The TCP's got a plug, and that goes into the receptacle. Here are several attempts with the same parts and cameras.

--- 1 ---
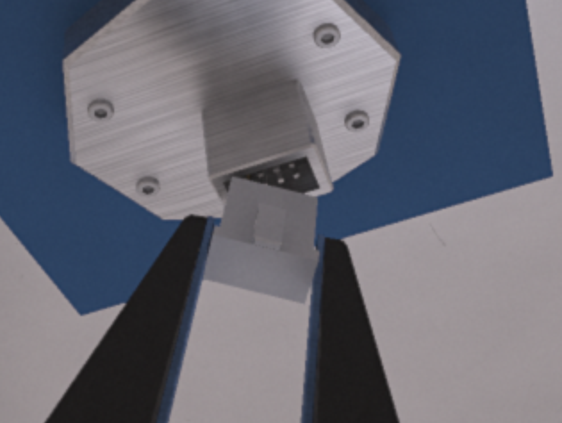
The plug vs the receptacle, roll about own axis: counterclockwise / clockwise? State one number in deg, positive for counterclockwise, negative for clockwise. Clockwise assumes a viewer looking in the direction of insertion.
-30.0
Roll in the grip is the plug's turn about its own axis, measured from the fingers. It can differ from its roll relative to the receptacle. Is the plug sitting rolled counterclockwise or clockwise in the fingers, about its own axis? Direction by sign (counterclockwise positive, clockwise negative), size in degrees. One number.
-5.1
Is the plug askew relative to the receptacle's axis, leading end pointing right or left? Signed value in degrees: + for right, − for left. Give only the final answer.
+11.3
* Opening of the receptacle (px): [272, 185]

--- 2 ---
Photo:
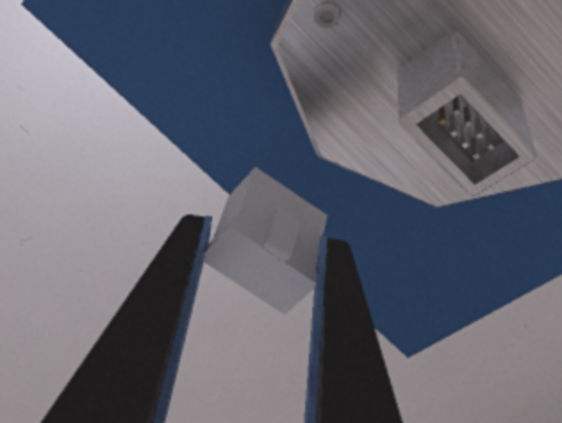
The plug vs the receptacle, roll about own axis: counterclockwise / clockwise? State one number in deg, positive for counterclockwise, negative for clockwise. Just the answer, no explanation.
+12.1
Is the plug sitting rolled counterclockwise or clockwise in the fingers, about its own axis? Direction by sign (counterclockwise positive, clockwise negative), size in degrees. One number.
-27.1
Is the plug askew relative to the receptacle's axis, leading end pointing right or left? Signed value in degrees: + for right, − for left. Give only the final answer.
+5.1
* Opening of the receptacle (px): [467, 140]

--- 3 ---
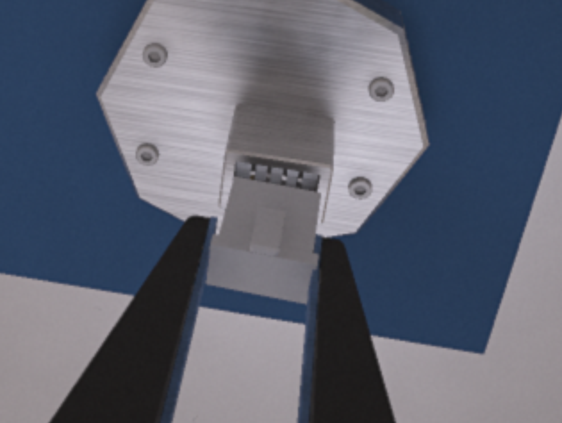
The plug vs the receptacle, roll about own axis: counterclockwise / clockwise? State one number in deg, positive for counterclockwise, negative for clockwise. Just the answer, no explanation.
0.0
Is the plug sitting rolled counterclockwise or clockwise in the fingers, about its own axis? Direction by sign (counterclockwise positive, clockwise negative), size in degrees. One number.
+0.1
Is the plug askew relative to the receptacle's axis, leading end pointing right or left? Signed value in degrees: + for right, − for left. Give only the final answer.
+2.8
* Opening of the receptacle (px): [274, 188]

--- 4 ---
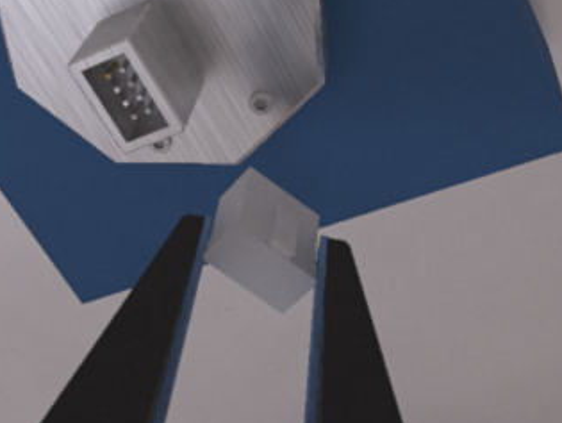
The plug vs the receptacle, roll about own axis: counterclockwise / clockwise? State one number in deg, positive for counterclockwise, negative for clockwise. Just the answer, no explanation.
+24.2
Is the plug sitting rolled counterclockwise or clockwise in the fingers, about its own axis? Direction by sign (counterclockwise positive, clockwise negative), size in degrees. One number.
-31.2
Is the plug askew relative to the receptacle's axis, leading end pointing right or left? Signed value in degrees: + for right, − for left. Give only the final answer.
-2.4
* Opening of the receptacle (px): [125, 98]

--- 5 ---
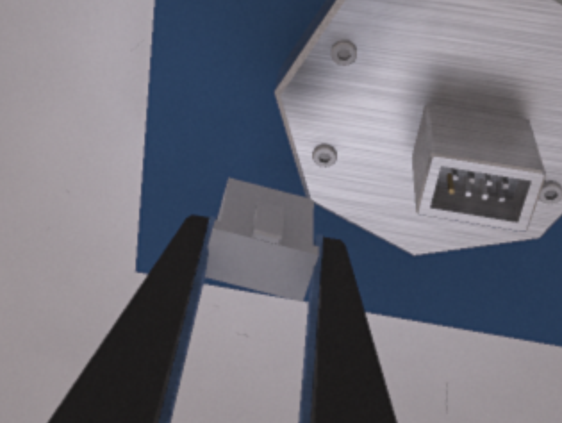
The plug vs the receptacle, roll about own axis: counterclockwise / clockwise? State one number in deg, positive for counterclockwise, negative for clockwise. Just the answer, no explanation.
-6.8
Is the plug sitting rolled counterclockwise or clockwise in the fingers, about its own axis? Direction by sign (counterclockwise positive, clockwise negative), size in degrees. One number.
-6.7
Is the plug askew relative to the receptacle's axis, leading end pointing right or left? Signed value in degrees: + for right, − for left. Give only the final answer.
-2.4
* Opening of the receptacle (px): [479, 194]

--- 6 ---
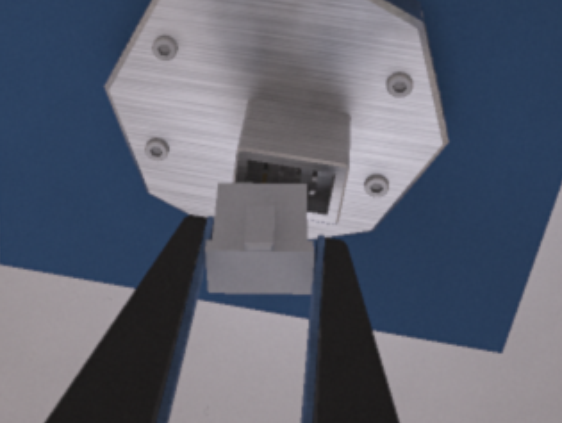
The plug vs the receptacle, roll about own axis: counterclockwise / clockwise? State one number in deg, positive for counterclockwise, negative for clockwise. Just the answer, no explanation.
+8.0
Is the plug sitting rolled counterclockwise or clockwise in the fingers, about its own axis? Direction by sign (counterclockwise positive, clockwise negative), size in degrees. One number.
+7.9
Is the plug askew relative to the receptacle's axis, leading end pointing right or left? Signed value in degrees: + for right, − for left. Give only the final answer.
-4.9
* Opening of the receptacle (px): [288, 187]

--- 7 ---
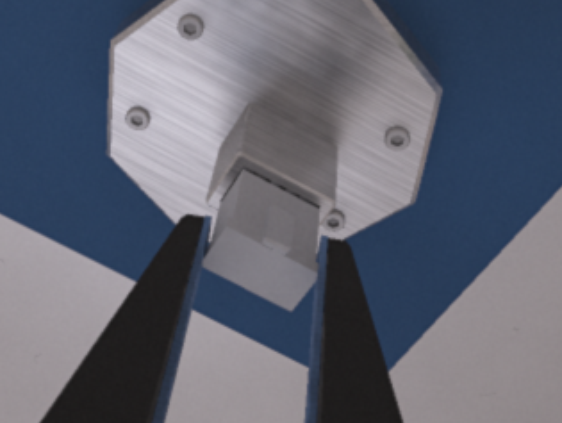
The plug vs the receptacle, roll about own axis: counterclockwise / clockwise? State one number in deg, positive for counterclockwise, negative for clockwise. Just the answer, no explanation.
0.0
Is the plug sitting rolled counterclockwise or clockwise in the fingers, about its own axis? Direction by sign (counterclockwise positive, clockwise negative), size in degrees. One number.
-22.0
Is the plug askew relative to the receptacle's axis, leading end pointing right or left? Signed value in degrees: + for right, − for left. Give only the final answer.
+0.1
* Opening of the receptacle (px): [269, 204]

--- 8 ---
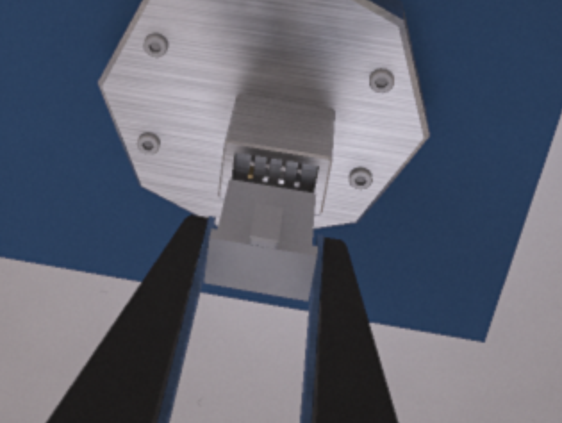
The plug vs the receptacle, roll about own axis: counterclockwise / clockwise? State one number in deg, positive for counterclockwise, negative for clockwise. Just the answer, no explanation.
0.0
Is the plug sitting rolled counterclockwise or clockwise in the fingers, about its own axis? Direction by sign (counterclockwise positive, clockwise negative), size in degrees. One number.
0.0
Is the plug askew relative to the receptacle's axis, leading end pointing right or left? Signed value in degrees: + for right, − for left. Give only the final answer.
0.0
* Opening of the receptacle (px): [273, 179]
